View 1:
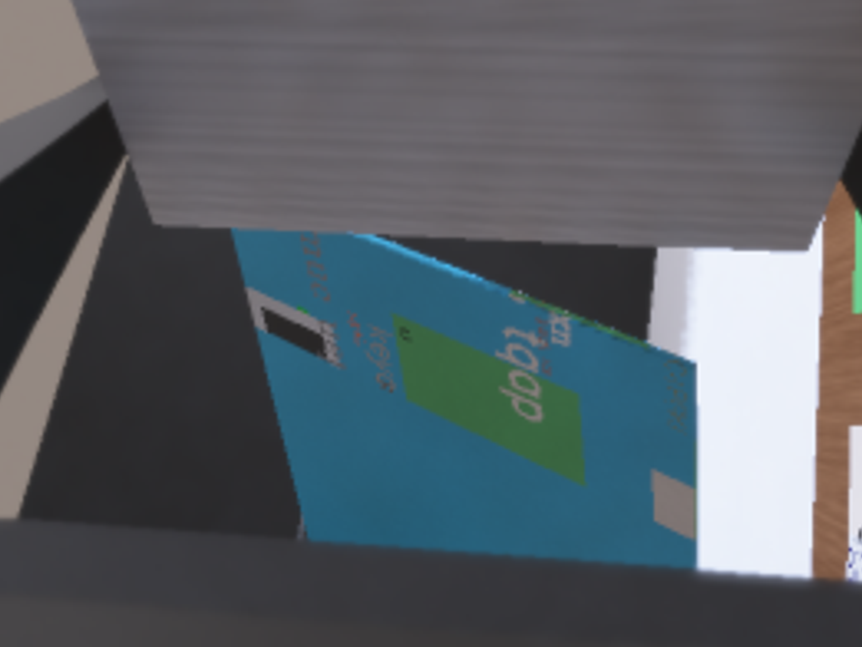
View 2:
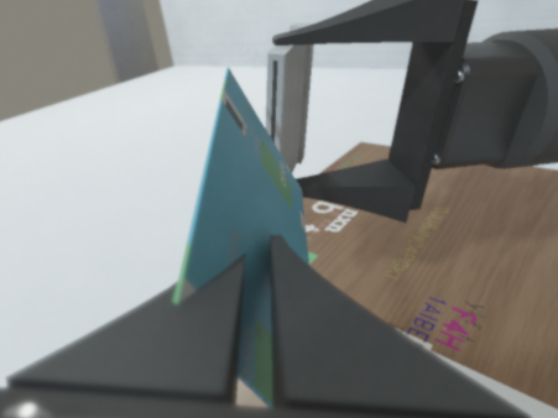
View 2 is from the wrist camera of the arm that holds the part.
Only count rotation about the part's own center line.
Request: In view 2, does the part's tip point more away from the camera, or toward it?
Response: Away
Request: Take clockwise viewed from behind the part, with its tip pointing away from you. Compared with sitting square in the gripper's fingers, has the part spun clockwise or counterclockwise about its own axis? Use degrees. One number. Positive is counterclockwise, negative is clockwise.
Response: 29
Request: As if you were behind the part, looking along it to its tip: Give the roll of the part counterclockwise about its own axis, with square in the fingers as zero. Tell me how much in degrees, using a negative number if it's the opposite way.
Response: 29
